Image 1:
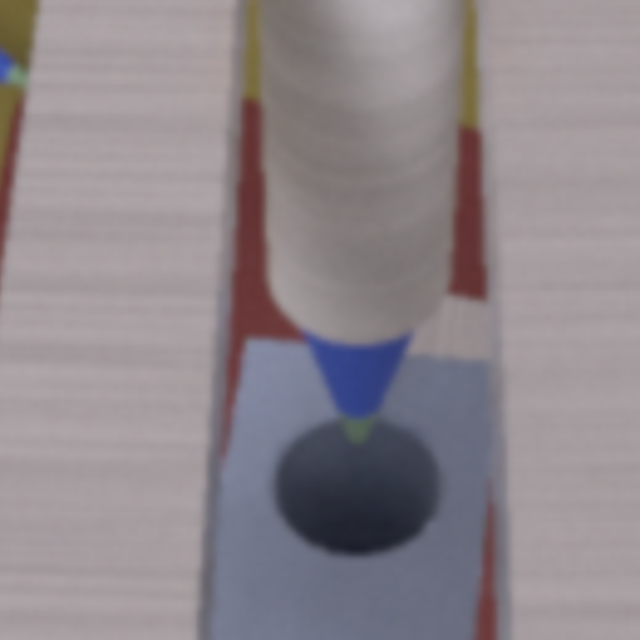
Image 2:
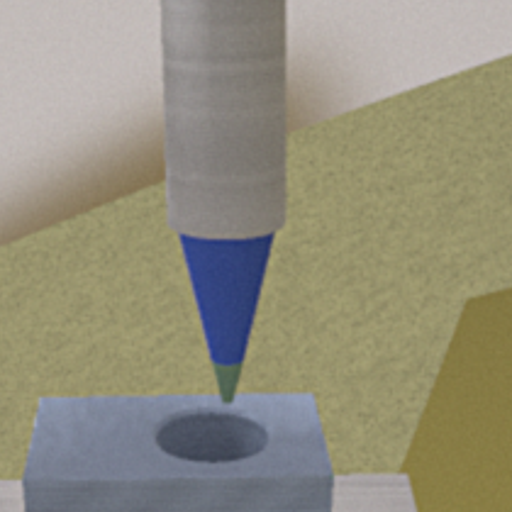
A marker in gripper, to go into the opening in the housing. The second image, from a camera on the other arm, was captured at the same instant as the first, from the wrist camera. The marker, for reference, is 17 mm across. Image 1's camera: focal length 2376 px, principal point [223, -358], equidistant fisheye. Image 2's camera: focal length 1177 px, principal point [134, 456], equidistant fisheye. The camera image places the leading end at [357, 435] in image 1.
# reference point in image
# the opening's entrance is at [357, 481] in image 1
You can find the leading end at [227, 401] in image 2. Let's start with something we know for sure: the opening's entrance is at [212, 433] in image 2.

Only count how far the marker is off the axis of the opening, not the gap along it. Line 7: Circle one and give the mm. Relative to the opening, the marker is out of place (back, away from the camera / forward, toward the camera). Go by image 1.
Back, away from the camera, 2 mm

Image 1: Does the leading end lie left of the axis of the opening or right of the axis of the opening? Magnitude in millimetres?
0 mm
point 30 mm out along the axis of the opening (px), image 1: [360, 314]
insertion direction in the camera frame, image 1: [0.04, 0.79, 0.61]
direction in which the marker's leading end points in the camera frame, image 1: [0.04, 0.79, 0.61]
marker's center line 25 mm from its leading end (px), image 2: [226, 245]
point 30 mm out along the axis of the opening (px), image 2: [211, 248]
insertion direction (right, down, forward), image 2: [0.03, 0.88, 0.47]
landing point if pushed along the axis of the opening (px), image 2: [227, 432]
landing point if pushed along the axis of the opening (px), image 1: [357, 462]

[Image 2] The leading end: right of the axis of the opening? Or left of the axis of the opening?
right
